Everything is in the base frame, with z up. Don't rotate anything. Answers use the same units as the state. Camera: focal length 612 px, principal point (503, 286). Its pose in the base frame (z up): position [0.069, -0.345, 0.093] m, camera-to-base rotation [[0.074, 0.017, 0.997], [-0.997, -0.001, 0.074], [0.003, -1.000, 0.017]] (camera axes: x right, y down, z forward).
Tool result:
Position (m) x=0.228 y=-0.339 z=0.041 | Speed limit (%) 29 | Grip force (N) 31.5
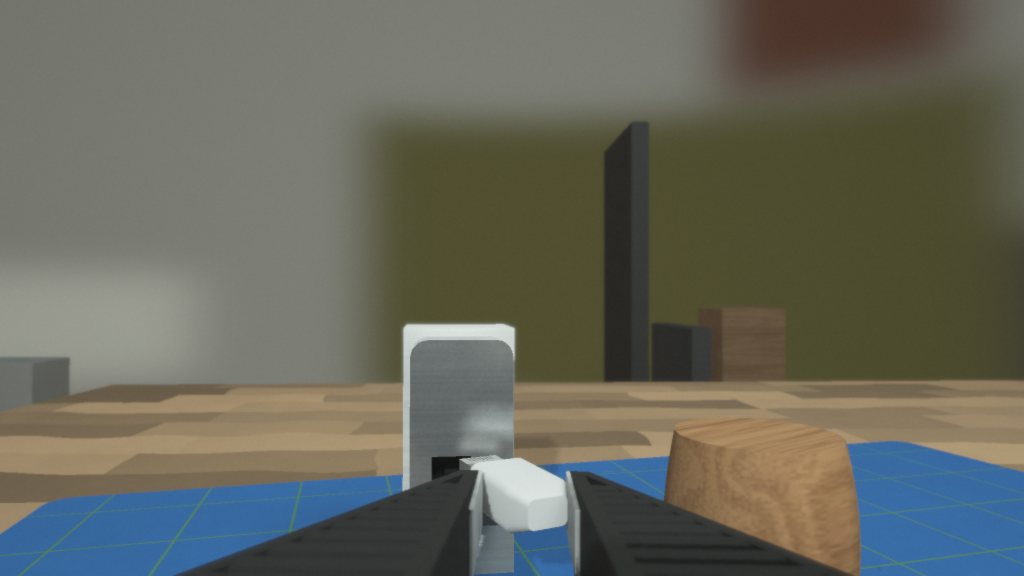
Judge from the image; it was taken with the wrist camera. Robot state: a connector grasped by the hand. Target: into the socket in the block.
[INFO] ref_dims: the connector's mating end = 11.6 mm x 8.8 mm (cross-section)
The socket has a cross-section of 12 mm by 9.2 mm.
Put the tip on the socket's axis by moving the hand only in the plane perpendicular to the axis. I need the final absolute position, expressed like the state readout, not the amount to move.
x=0.227 y=-0.331 z=0.040
